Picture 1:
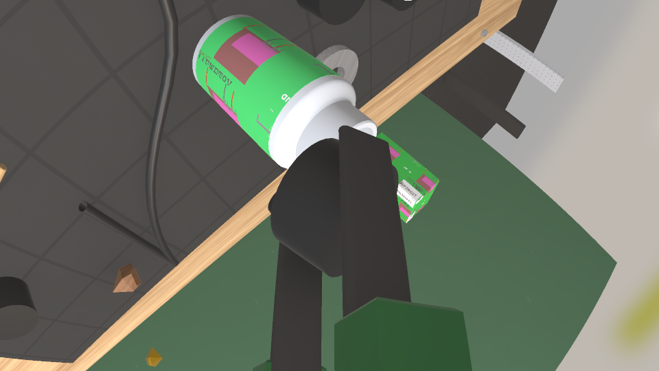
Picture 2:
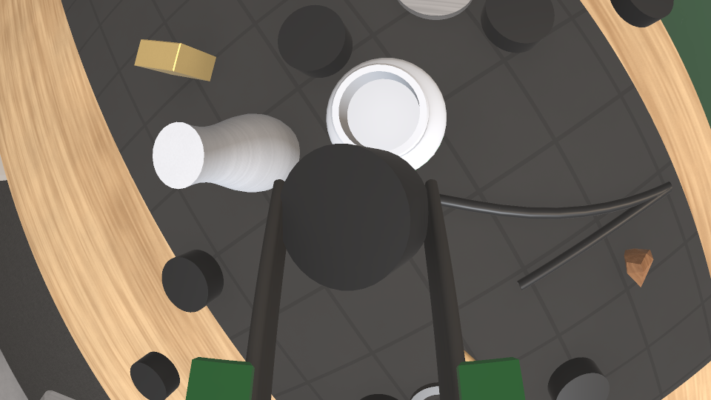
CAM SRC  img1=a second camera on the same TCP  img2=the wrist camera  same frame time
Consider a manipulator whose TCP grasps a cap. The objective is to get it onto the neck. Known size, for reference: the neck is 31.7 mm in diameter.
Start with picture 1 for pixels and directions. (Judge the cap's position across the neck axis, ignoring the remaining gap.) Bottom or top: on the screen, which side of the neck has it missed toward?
bottom
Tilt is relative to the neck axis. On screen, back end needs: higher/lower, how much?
Lower, 13°
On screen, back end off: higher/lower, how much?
Higher, 13°
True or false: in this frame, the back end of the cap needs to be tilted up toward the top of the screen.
False
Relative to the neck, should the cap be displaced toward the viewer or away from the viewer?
Away from the viewer
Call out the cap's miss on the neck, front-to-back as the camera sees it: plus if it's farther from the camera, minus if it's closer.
-24.2 mm
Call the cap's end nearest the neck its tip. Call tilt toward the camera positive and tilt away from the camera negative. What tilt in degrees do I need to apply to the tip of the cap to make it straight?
+7°
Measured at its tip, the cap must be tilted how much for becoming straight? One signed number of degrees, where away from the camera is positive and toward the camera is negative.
-7°
